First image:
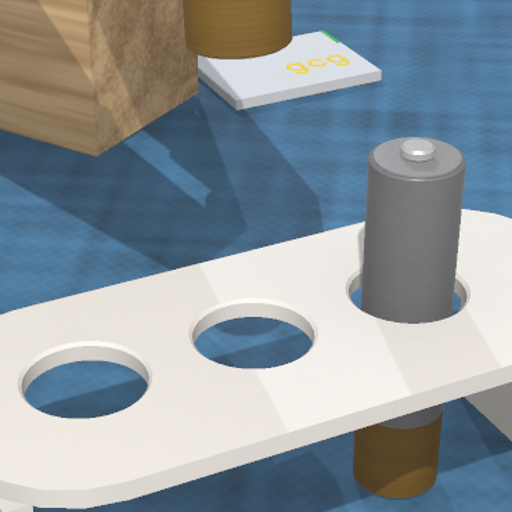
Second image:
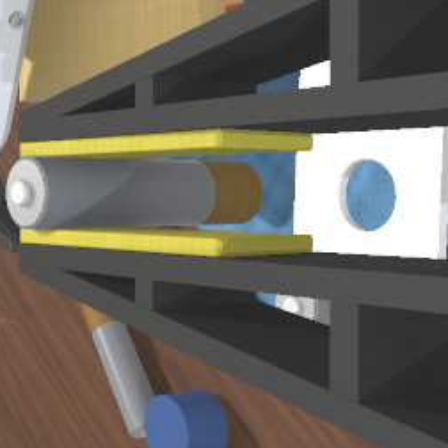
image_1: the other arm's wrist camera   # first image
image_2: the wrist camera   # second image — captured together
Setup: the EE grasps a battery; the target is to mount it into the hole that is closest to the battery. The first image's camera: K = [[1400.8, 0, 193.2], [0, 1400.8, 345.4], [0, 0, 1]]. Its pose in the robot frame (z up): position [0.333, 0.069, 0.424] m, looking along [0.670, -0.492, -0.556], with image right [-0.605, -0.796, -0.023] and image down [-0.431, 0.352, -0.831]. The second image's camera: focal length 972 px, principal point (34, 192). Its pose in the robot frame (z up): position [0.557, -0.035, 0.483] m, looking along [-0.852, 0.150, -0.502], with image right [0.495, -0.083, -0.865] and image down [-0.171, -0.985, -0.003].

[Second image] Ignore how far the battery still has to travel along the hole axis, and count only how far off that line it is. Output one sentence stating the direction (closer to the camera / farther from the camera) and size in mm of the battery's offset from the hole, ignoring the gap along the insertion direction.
The battery is 2 mm closer to the camera.
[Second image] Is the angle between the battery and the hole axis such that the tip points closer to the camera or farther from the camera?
Farther
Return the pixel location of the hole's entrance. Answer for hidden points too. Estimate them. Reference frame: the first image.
(253, 332)
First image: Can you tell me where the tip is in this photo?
(238, 44)
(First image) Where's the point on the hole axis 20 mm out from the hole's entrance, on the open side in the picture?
(253, 168)
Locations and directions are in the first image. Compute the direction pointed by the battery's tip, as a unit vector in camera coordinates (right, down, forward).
[0.06, 0.87, 0.48]
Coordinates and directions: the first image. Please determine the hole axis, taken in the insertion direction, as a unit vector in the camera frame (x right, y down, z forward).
[0.02, 0.83, 0.56]
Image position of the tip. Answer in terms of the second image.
(240, 192)
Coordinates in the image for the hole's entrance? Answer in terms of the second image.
(364, 195)
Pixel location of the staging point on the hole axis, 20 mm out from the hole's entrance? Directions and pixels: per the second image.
(286, 195)
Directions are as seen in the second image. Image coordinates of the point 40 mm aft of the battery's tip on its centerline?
(47, 192)
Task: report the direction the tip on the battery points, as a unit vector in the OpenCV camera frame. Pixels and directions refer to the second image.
[0.82, 0.00, 0.58]
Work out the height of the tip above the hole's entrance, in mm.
33 mm
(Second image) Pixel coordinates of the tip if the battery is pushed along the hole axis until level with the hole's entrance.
(374, 193)
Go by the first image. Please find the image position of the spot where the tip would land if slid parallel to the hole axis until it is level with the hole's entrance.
(240, 324)
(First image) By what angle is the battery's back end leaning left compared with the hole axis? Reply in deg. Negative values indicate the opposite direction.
2
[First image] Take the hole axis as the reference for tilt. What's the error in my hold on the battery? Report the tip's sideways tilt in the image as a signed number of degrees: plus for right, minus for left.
2°
